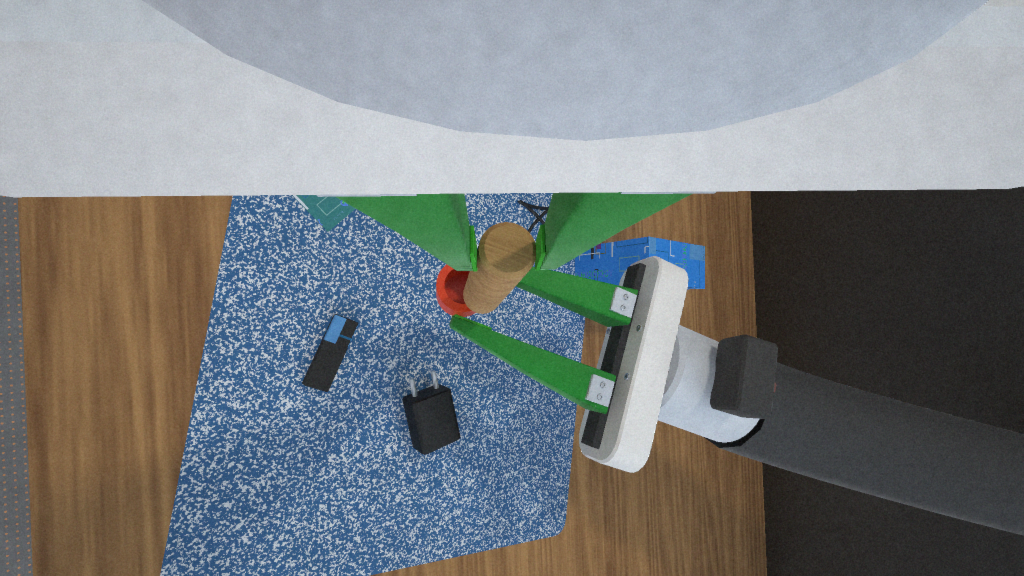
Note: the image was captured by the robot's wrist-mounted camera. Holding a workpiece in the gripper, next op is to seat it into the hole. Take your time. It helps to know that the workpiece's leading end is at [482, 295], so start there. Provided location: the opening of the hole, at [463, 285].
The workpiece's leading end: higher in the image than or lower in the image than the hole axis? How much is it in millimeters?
Lower, 6.2 mm
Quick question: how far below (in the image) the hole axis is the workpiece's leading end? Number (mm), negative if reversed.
+6.2
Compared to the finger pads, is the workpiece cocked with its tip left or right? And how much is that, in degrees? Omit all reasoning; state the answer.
Left, 8°
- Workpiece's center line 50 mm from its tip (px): [492, 276]
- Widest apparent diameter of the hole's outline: 39 px
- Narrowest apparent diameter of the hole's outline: 37 px
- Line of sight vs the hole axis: 13°
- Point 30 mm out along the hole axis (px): [467, 273]
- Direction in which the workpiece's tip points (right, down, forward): [-0.17, 0.20, 0.96]
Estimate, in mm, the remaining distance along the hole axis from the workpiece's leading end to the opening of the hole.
Can't tell exactly from nearly end-on: roughly 0 to 16 mm. A side view would help.
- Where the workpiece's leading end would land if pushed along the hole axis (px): [481, 295]
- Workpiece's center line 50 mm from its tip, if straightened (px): [492, 276]
